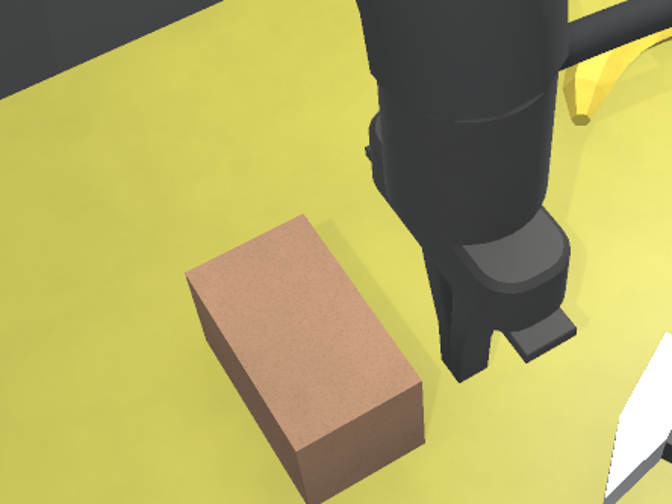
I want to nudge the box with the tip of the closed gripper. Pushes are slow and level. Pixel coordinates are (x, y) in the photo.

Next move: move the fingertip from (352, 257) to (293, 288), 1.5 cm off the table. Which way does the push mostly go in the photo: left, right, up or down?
left

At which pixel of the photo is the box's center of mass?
(306, 359)

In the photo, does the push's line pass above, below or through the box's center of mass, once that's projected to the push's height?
Above it

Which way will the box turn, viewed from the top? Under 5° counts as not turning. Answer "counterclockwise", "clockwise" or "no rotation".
counterclockwise
